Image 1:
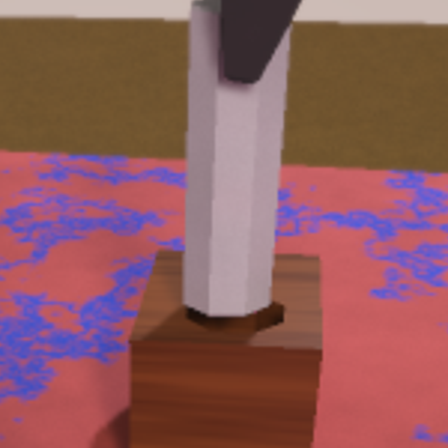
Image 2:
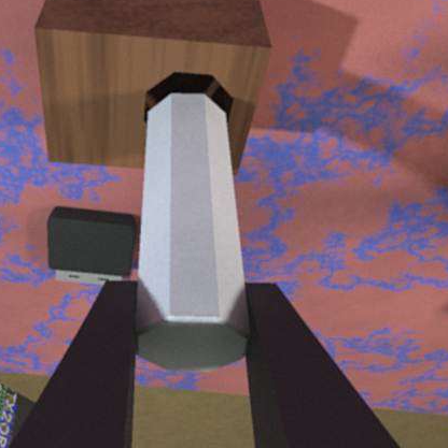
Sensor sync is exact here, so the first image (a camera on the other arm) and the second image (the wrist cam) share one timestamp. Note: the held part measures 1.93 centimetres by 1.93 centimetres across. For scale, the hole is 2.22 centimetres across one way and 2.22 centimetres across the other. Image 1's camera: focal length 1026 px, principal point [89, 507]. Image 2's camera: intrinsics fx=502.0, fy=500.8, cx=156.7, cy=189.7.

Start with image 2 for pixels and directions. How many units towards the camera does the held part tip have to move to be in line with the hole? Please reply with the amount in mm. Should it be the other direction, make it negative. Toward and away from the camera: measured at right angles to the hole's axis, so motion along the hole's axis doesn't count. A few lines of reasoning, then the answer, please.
Image 2: tip at [186, 123], hole at [187, 110]
Image 1: tip at [225, 299], hole at [235, 311]
Let g be the gap along the axis, d the offset away from image 2's camera, and s the offset to the right in image 2
s ≈ -0.5 mm
In image 2 it looks 3.4 mm out along the axis: 0.6 g + 0.8 d = 3.4
In image 1 it looks 2.7 mm out along the axis: 0.91 g - 0.04 d - 0.4 s = 2.7
Solving: g = 2.8 mm, d = 2.1 mm
So: +2.1

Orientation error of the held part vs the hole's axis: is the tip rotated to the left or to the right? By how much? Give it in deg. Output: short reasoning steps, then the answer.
Tip at [186, 123]
50 mm back along its center line: [189, 290]
If it were straight, that would be at [189, 290]
The difference has a component of 0.0 px to the left
At about 5.34 px/mm, that's 0.0 / 5.34 = 0.0 mm
Its back end leans asin(0.0 / 50) = 0° that way
So: 0°
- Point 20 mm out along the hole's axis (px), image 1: [239, 226]
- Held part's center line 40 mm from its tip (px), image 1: [235, 117]
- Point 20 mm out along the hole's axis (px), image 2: [189, 162]
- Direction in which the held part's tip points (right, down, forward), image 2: [0.03, -0.72, 0.69]
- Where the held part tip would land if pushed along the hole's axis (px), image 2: [185, 117]
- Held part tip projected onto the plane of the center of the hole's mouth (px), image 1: [225, 311]

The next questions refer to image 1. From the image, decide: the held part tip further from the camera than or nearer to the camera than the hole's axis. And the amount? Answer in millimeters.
Further, 0.3 mm
